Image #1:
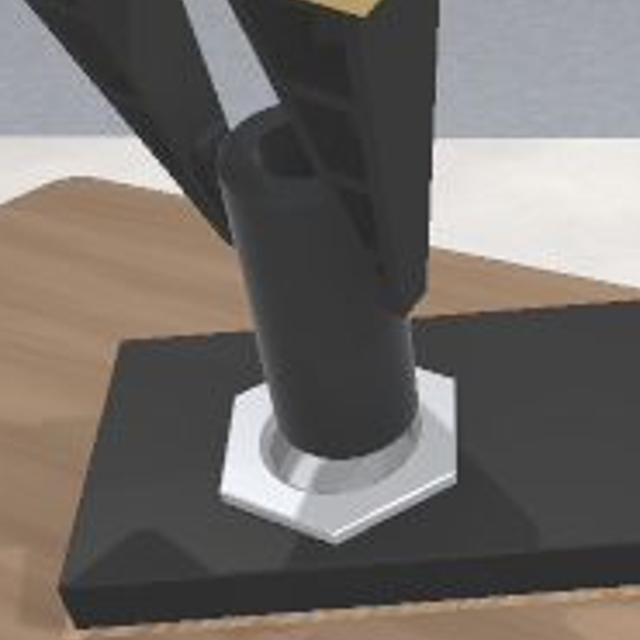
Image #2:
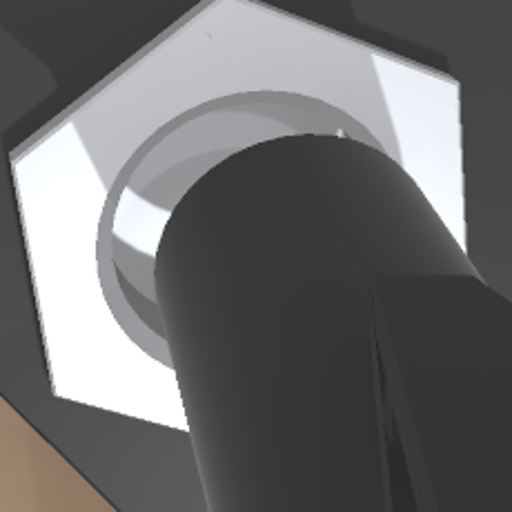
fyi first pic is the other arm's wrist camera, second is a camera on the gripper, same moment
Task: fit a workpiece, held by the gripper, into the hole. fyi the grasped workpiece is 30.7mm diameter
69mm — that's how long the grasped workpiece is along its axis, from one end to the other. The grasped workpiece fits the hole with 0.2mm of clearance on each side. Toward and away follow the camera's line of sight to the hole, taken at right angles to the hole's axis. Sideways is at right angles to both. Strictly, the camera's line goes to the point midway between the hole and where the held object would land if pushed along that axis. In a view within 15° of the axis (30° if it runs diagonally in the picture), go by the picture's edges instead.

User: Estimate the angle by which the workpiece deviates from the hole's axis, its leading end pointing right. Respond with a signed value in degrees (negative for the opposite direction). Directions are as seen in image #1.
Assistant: -1

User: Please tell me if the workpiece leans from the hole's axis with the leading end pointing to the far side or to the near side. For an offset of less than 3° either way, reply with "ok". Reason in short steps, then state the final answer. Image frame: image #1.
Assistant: Leading end at (346, 403)
50 mm back along its center line: (316, 228)
If it were straight, that would be at (306, 217)
The difference has a component of 12.3 px to the near side
At about 3.15 px/mm, that's 12.3 / 3.15 = 3.9 mm
Its rear end leans asin(3.9 / 50) = 4° that way, so its leading end points to the far side
Final answer: far side

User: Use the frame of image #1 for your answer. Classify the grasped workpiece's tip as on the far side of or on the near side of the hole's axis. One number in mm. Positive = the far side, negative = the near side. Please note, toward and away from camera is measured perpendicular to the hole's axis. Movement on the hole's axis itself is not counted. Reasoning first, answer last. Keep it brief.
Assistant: Image #1: leading end at (346, 403), hole at (340, 432)
Image #2: leading end at (297, 265), hole at (254, 242)
Let g be the gap along the axis, d the offset away from image #1's camera, and s the offset to the right in image #1
s ≈ 2.5 mm
In image #1 it looks 5.8 mm out along the axis: 0.71 g + 0.7 d = 5.8
In image #2 it looks 2.7 mm across the axis (right is positive): 0.93 d + 0.36 s = 2.7
Solving: g = 6.3 mm, d = 1.9 mm
Final answer: 1.9
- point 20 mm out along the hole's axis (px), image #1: (325, 365)
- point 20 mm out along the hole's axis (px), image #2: (301, 327)
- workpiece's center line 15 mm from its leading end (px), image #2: (331, 342)
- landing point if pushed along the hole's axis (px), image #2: (282, 242)
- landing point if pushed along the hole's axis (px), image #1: (351, 423)
